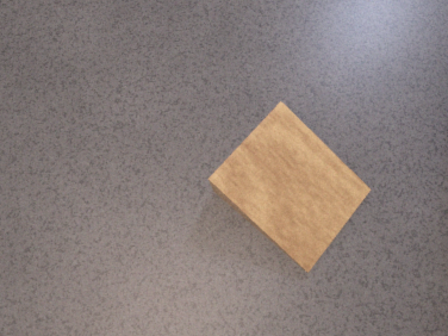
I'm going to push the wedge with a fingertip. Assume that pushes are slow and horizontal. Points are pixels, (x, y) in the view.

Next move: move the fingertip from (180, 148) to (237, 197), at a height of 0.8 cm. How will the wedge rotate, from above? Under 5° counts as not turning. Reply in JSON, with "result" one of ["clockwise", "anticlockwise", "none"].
{"result": "anticlockwise"}
